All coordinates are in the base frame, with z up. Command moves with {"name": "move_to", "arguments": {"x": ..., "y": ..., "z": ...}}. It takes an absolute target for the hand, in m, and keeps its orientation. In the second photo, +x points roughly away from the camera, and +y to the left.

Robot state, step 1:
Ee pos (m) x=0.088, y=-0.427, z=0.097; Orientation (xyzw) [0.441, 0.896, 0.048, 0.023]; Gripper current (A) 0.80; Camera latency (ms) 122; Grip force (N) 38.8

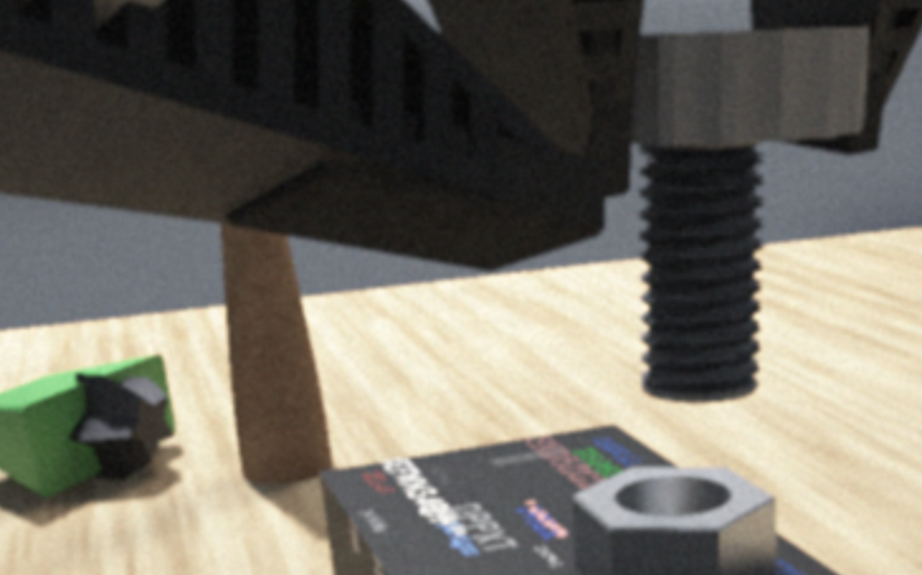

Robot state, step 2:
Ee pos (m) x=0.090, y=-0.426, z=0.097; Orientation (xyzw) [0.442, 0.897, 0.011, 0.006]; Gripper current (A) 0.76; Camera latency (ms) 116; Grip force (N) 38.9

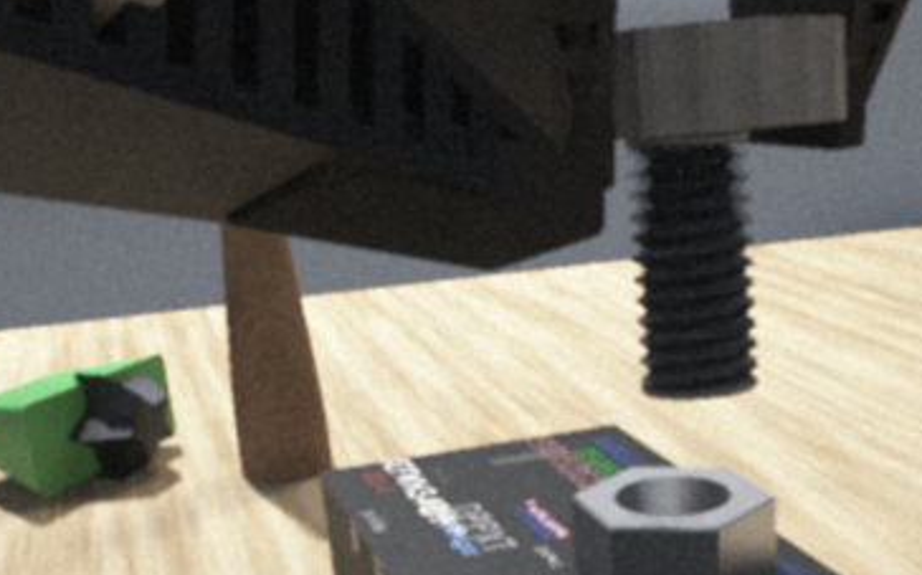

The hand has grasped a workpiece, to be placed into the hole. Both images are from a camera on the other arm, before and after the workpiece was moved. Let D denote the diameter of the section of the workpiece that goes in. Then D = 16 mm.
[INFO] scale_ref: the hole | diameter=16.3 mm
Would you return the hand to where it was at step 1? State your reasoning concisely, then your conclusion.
Now at x=0.090, y=-0.426, z=0.097
Move by x=-0.002, y=-0.001, z=0.000
x: 0.090 - 0.002 = 0.088
y: -0.426 - 0.001 = -0.427
z: 0.097 + 0.000 = 0.097
So: {"name": "move_to", "arguments": {"x": 0.088, "y": -0.427, "z": 0.097}}
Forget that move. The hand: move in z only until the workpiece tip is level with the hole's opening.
{"name": "move_to", "arguments": {"x": 0.090, "y": -0.426, "z": 0.081}}
